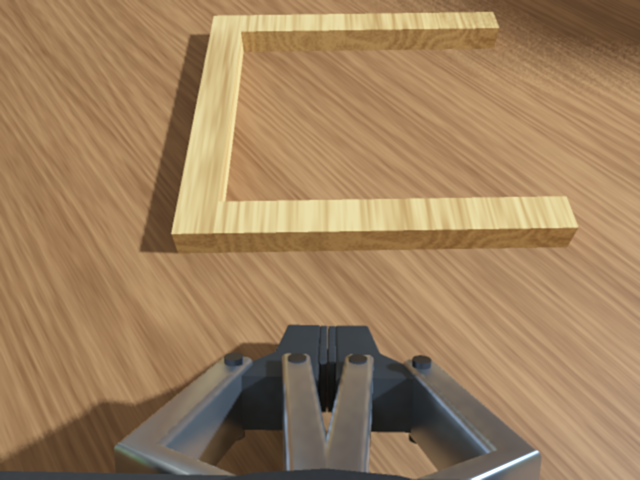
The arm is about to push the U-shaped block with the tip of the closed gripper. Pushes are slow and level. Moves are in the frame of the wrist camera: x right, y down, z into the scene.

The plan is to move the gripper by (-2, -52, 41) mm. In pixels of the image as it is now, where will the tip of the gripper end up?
(321, 184)

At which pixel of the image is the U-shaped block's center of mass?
(320, 113)

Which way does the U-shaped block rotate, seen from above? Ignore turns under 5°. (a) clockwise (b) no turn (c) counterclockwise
b

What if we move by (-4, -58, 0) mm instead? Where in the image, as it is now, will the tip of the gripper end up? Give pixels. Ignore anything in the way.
(313, 149)

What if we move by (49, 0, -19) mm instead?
(517, 362)

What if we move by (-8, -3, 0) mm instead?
(299, 337)
